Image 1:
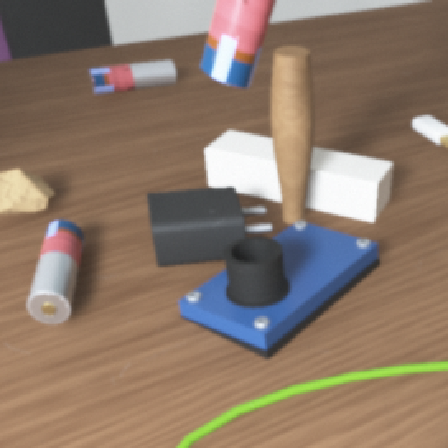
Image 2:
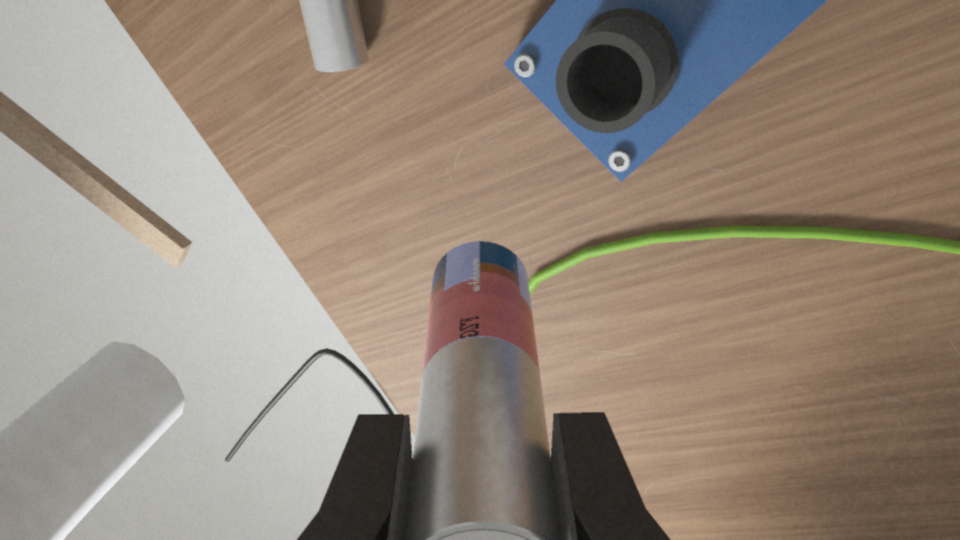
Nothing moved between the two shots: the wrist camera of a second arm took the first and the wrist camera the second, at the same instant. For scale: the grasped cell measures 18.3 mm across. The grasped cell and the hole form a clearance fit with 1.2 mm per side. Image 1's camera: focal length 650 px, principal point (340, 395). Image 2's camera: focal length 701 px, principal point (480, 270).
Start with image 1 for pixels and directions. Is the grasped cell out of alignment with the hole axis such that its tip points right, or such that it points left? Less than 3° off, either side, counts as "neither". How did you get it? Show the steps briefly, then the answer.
Tip at (225, 77)
20 mm back along its center line: (241, 18)
If it were straight, that would be at (216, 13)
The difference has a component of 24.6 px right
At about 2.96 px/mm, that's 24.6 / 2.96 = 8.3 mm
Its back end leans asin(8.3 / 20) = 25° that way, so its tip points left
=> left

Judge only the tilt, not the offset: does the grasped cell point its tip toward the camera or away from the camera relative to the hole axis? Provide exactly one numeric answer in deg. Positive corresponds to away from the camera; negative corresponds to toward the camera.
0

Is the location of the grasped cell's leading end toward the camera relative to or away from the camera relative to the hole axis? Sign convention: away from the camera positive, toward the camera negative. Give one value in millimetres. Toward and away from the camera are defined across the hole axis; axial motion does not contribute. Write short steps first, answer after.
Image 1: tip at (225, 77), hole at (252, 250)
Image 2: tip at (480, 282), hole at (603, 84)
Let g be the gap along the axis, d the offset away from image 1's camera, and s the offset to the right in image 1
s ≈ -2.0 mm
In image 1 it looks 61.3 mm out along the axis: 0.88 g + 0.47 d = 61.3
In image 2 it looks 41.3 mm out along the axis: 0.37 g - 0.67 d - 0.65 s = 41.3
Solving: g = 78.4 mm, d = -16.4 mm
=> -16.4
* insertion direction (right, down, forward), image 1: [0.03, 0.75, 0.66]
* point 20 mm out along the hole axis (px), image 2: (581, 106)
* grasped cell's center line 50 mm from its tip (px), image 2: (481, 479)
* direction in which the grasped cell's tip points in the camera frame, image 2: [0.00, -0.49, 0.87]
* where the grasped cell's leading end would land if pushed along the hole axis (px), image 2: (596, 144)
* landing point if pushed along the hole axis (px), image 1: (251, 269)
